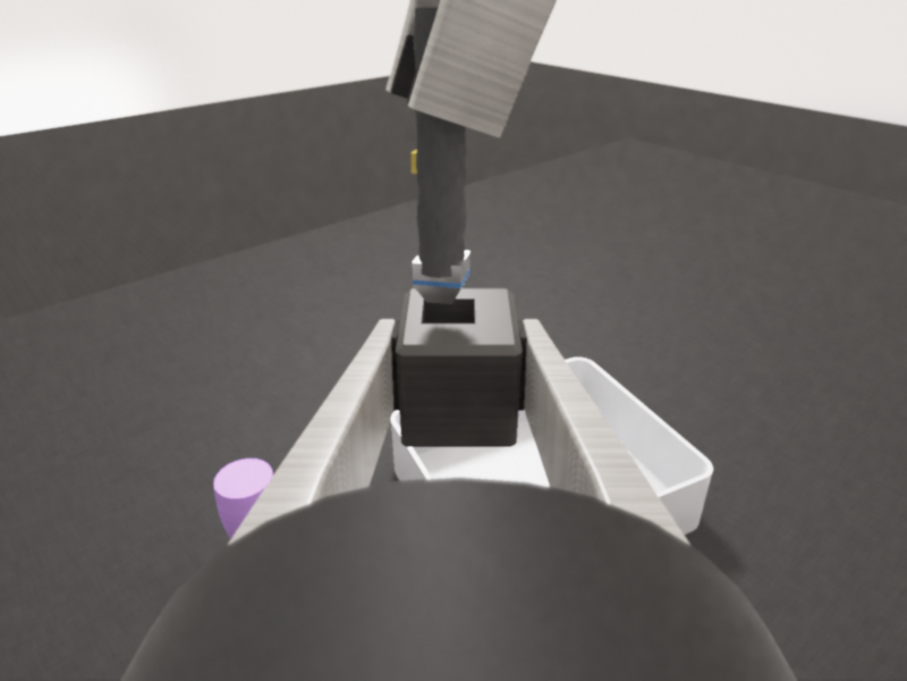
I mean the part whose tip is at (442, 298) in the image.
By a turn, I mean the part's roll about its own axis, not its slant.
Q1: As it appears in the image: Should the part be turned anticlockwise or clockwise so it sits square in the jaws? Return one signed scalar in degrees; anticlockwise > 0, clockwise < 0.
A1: 29
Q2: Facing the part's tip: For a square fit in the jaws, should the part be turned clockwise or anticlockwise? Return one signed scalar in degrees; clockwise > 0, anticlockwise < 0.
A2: 29
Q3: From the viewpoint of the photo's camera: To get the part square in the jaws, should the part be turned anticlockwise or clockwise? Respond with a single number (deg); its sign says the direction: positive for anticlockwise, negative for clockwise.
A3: 29
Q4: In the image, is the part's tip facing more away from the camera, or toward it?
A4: Away
